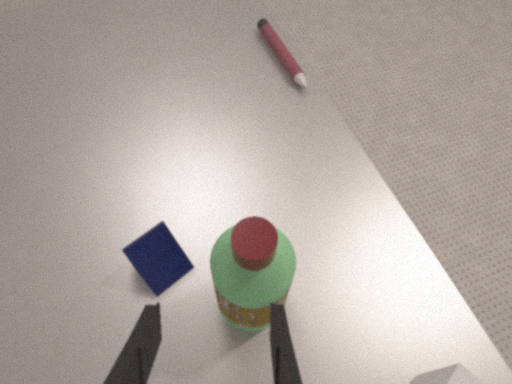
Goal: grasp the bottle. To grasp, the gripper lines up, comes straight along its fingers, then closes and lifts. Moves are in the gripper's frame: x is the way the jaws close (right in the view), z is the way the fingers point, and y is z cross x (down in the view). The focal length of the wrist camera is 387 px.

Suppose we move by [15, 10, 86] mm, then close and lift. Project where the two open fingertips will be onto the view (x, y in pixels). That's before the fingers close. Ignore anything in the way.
[220, 250] and [287, 251]

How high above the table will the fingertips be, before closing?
122 mm

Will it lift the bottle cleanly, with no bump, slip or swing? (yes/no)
no

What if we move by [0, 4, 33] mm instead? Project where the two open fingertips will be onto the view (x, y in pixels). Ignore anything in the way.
[177, 285] and [265, 285]

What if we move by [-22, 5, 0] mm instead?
[99, 334] and [208, 334]

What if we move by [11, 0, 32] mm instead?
[201, 278] and [290, 278]

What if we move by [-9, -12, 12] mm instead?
[142, 275] and [245, 275]

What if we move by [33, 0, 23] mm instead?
[254, 288] and [346, 288]

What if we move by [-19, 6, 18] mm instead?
[123, 308] and [219, 308]

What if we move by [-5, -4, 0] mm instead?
[146, 311] and [255, 311]
